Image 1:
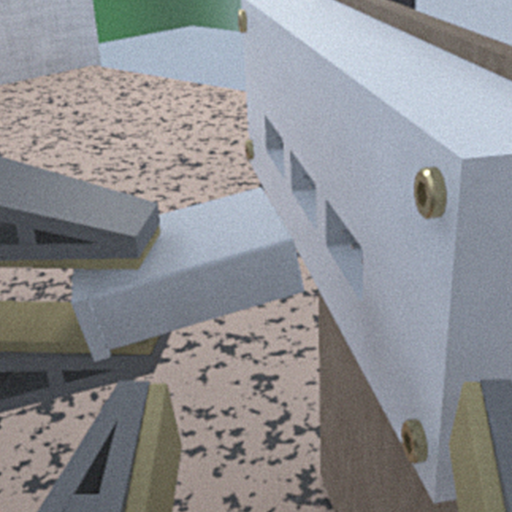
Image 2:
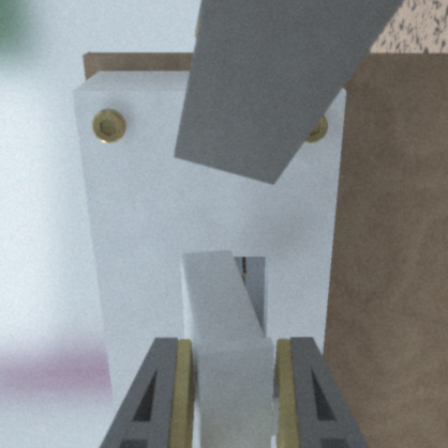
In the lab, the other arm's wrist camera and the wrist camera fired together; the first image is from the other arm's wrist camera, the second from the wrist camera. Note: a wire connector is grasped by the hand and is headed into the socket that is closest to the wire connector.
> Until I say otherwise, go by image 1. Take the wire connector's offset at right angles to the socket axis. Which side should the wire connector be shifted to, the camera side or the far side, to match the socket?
The far side, 9.3 mm.

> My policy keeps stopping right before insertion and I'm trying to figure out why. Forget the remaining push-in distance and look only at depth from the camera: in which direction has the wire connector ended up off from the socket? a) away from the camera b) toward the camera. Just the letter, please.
b

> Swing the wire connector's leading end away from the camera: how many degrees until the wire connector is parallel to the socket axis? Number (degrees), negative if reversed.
+3.1

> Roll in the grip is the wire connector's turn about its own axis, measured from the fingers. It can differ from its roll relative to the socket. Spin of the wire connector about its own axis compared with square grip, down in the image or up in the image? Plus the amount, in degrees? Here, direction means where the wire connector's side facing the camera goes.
Up, 0.1 degrees

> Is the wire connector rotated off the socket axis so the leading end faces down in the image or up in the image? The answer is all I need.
Up

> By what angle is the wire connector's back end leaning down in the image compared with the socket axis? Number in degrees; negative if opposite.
+9.3
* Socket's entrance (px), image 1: (342, 247)
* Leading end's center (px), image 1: (282, 236)
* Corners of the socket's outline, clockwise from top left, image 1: (325, 197), (363, 249), (362, 304), (325, 246)
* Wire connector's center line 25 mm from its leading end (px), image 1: (112, 284)
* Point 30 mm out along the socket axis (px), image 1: (154, 270)
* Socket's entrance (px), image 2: (244, 305)
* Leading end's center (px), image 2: (207, 305)
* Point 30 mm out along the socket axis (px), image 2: (248, 414)
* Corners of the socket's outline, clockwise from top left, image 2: (220, 256), (269, 256), (266, 349), (221, 349)
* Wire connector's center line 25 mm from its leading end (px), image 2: (231, 402)
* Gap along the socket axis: 0.0113 m
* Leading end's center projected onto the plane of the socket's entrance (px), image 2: (210, 273)
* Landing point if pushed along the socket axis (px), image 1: (356, 227)
